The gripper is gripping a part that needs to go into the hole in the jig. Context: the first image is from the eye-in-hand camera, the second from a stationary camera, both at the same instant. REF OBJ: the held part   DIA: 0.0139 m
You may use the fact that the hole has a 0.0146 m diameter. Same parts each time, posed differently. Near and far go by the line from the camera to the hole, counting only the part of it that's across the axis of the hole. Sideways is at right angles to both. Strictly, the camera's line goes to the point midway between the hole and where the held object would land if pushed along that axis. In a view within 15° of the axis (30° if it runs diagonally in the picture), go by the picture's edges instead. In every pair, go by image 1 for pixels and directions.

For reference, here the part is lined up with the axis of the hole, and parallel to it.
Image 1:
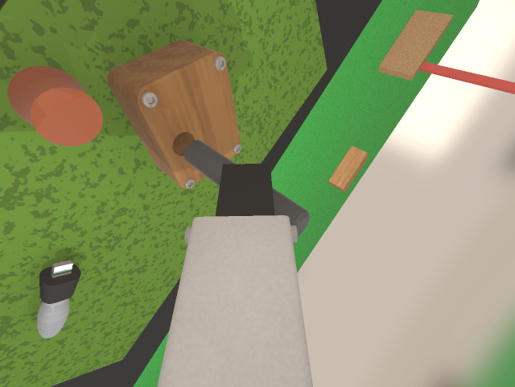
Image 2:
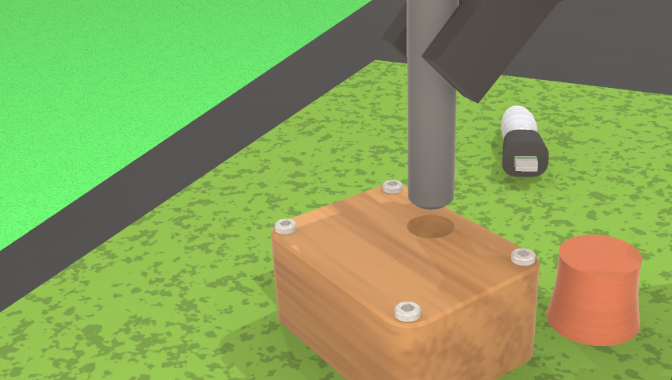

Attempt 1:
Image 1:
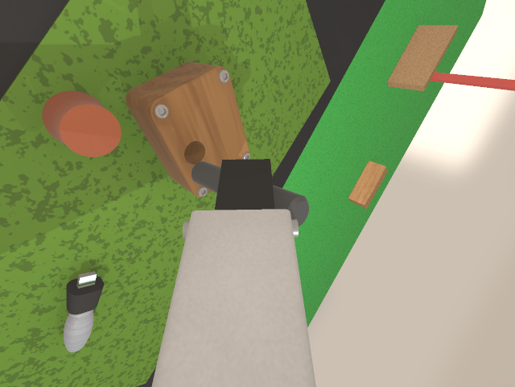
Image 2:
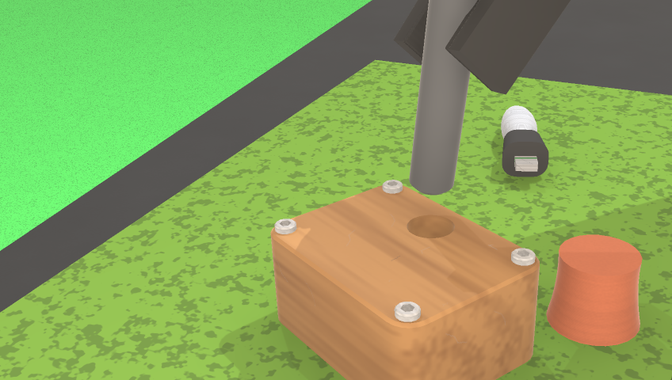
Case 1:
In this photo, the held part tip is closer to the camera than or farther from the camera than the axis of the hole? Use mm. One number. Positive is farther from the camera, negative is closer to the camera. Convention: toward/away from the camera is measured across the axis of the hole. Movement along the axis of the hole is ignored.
3.0
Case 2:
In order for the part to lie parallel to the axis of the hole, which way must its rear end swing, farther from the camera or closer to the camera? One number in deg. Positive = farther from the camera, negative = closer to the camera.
7.9
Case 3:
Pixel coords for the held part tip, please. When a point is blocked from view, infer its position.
(200, 172)
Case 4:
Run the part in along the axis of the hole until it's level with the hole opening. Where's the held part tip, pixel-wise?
(191, 166)
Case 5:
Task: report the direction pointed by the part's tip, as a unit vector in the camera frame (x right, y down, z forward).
[-0.68, -0.27, 0.68]

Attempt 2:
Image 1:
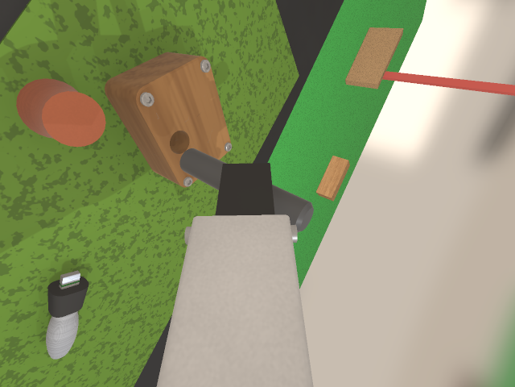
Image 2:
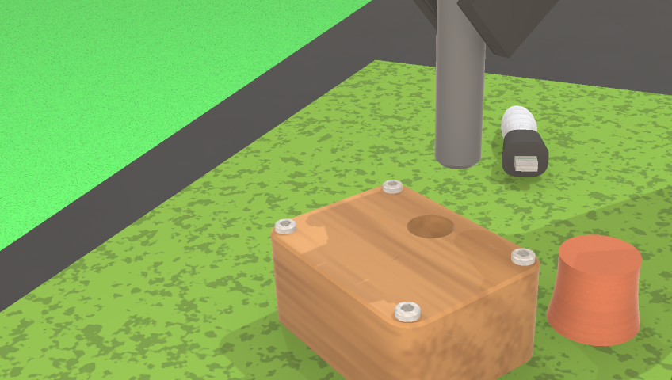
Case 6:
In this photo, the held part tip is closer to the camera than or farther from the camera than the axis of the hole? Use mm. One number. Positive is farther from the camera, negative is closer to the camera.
-6.6
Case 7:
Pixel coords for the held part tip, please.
(188, 159)
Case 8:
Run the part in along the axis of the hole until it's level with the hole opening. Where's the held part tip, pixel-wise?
(167, 150)
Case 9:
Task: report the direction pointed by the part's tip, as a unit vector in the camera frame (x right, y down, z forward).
[-0.79, -0.39, 0.47]

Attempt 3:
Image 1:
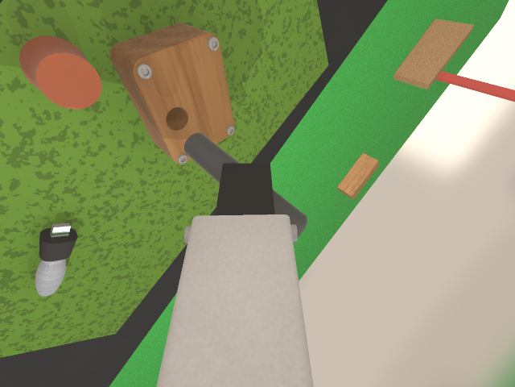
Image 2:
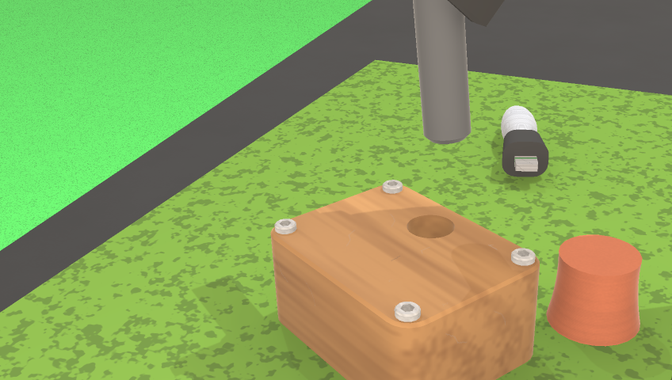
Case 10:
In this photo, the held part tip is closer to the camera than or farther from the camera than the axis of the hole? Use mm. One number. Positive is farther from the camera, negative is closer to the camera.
-3.1
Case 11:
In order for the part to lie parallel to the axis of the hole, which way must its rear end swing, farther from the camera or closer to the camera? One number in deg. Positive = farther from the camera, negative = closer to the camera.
-5.4
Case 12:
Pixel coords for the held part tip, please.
(193, 143)
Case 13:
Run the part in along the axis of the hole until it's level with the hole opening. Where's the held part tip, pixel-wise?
(168, 123)
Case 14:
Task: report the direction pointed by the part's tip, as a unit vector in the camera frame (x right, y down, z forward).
[-0.70, -0.58, 0.42]

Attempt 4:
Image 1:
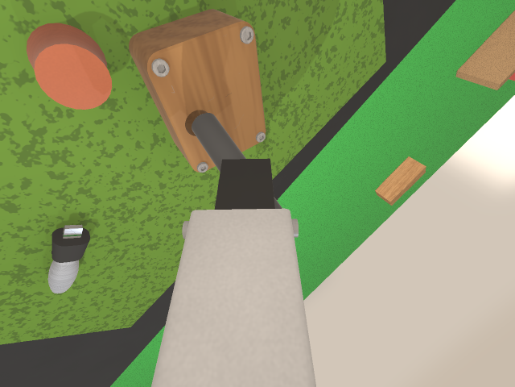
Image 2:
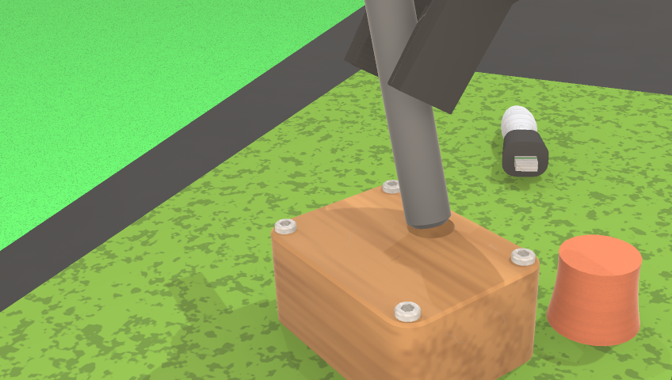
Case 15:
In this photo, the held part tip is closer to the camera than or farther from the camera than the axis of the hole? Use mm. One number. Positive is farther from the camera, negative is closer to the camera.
-0.7
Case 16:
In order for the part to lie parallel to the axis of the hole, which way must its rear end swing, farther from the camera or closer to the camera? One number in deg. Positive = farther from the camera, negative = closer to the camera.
-15.3
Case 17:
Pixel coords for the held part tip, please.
(202, 121)
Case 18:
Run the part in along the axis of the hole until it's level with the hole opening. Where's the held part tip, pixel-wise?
(200, 119)
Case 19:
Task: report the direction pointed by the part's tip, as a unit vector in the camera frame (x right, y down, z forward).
[-0.55, -0.77, 0.33]
